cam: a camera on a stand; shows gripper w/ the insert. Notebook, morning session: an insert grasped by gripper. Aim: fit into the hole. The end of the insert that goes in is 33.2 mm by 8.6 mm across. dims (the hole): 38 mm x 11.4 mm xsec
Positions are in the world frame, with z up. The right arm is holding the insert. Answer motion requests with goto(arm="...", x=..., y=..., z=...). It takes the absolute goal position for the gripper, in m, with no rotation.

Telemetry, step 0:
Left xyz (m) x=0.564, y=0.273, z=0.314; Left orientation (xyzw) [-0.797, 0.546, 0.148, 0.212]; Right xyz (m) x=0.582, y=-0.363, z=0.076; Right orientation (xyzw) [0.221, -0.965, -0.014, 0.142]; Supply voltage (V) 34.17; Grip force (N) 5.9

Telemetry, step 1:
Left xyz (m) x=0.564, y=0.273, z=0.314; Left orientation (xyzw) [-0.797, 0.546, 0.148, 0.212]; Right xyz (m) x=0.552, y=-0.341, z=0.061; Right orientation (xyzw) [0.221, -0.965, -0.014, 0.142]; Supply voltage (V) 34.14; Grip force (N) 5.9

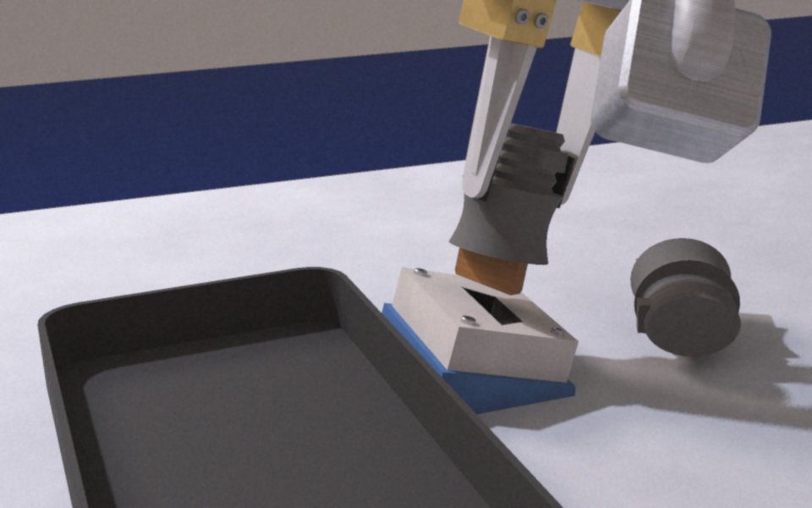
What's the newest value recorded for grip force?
5.9 N
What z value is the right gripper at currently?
0.061 m
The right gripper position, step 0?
x=0.582, y=-0.363, z=0.076
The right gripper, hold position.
goto(arm="right", x=0.552, y=-0.341, z=0.061)
